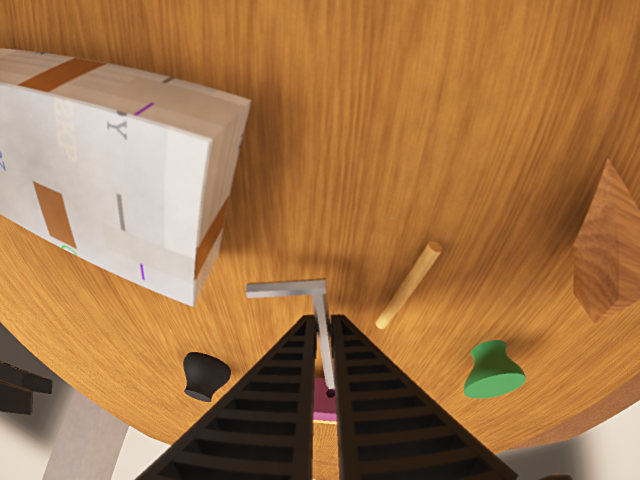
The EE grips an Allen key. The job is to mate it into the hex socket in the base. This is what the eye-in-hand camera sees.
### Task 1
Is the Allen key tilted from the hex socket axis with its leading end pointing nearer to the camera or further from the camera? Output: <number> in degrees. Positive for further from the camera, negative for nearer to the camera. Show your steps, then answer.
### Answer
If it were straight, the Allen key would be seen about 23° from end-on
It's seen about 28° from end-on
Its tail end leans 28 - 23 = 5° further from the camera, so its leading end points nearer to the camera
Final answer: -5
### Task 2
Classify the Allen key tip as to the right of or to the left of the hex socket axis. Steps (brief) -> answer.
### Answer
Leading end at [331, 384], hex socket at [330, 393]
Gap along the axis ≈ 20.8 mm
Pushed straight in, it lands at [334, 397]
Its miss has a component of 2.8 px to the right
Scale that way ≈ 1.65 px/mm
Offset = 2.8 / 1.65 = 1.7 mm
Final answer: Right
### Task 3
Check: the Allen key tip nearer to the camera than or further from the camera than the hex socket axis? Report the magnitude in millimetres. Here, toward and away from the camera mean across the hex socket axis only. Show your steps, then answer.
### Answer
Leading end at [331, 384], hex socket at [330, 393]
Gap along the axis ≈ 20.8 mm
Pushed straight in, it lands at [334, 397]
Its miss has a component of 5.1 px nearer to the camera
Scale that way ≈ 1.48 px/mm
Offset = 5.1 / 1.48 = 3.4 mm
Final answer: 3.4 mm nearer
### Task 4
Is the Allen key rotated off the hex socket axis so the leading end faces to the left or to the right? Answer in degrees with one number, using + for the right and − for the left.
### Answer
-3
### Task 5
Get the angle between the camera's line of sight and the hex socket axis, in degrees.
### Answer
21
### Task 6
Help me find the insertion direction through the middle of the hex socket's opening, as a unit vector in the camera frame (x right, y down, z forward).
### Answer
[0.12, 0.74, 0.66]
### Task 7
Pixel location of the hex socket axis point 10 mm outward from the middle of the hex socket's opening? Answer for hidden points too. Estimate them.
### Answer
[329, 387]
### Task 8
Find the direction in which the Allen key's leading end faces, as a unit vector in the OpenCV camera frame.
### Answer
[0.09, 0.81, 0.58]
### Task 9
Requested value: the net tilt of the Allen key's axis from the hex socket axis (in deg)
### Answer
6
